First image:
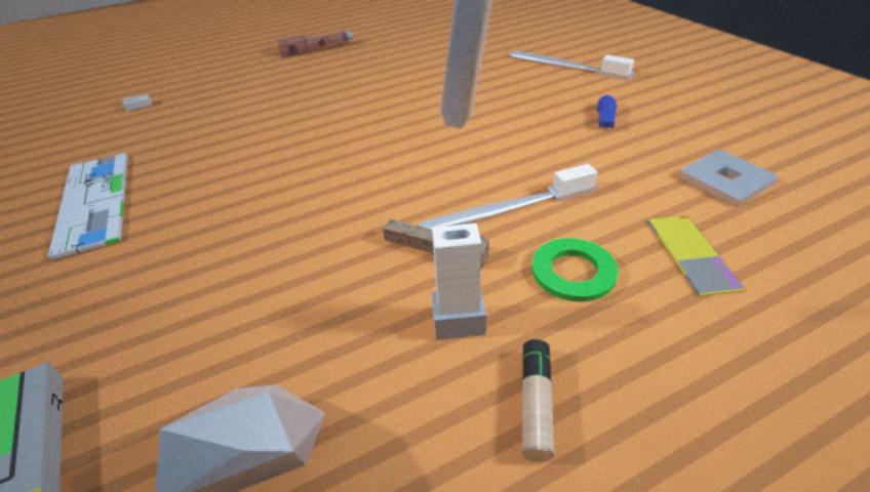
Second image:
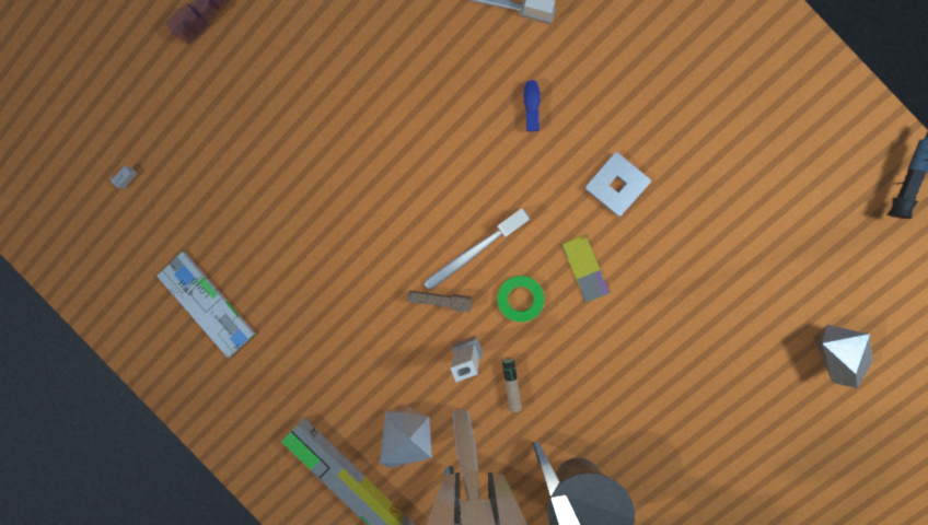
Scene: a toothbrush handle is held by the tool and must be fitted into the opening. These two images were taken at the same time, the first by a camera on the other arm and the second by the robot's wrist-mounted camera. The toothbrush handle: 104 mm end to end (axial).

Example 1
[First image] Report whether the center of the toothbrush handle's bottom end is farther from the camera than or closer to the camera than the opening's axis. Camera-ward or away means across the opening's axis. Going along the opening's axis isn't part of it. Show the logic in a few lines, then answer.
The first image: leading end at (453, 125), opening at (455, 234)
The second image: leading end at (460, 411), opening at (463, 371)
Let g be the gap along the axis, d the offset away from the first image's camera, and s the offset to the right in the first image
s ≈ 0.5 mm
In the first image it looks 32.2 mm out along the axis: 0.76 g + 0.65 d = 32.2
In the second image it looks 22.0 mm out along the axis: 0.4 g - 0.82 d - 0.41 s = 22.0
Solving: g = 46.2 mm, d = -4.5 mm
Answer: Closer
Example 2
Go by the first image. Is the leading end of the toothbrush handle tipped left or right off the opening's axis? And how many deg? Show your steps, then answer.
Leading end at (453, 125)
30 mm back along its center line: (470, 18)
If it were straight, that would be at (450, 19)
The difference has a component of 20.0 px right
At about 3.92 px/mm, that's 20.0 / 3.92 = 5.1 mm
Its back end leans asin(5.1 / 30) = 10° that way, so its leading end points left
Answer: 10° left
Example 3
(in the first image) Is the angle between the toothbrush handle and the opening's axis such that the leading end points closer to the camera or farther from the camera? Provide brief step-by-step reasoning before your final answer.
Leading end at (453, 125)
30 mm back along its center line: (470, 18)
If it were straight, that would be at (450, 19)
The difference has a component of 1.5 px farther from the camera
At about 1.28 px/mm, that's 1.5 / 1.28 = 1.2 mm
Its back end leans asin(1.2 / 30) = 2° that way, so its leading end points closer to the camera
Answer: Closer
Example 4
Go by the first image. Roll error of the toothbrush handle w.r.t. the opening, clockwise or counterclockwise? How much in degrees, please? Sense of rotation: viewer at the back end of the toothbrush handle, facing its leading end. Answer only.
22° clockwise
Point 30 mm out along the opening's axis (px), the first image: (453, 164)
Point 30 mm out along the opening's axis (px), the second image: (459, 390)
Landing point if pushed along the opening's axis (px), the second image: (466, 377)
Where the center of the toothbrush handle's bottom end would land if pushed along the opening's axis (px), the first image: (457, 242)
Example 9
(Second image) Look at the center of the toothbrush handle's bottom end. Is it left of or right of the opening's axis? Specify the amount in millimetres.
2.4 mm right
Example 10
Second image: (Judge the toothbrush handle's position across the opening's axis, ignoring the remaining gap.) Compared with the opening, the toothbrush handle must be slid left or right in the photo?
Left
